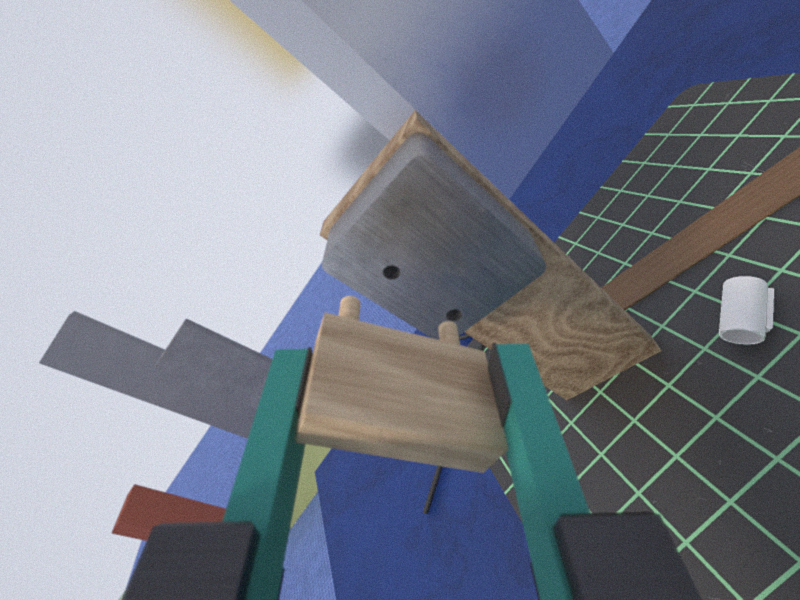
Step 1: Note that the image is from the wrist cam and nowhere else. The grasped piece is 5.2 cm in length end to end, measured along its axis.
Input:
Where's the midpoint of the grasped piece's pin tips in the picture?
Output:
[400, 314]
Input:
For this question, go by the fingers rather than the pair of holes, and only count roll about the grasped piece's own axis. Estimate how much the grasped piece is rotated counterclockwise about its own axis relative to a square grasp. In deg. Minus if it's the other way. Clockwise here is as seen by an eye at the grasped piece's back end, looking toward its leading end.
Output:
-21
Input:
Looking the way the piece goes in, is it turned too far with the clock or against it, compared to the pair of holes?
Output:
Against it
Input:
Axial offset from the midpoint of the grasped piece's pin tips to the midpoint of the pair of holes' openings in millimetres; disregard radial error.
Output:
26.4 mm
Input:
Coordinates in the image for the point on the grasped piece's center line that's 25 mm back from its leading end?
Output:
[401, 367]
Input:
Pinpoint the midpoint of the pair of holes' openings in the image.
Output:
[424, 294]
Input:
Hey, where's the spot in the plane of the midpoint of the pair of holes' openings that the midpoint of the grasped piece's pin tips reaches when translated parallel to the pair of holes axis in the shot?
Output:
[399, 272]
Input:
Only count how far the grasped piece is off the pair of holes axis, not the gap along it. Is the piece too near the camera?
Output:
Yes
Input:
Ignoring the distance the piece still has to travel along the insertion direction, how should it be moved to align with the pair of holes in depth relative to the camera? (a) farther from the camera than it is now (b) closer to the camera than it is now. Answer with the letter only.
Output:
a
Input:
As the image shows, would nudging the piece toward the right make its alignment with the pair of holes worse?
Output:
No
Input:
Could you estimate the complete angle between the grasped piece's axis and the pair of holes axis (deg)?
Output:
0
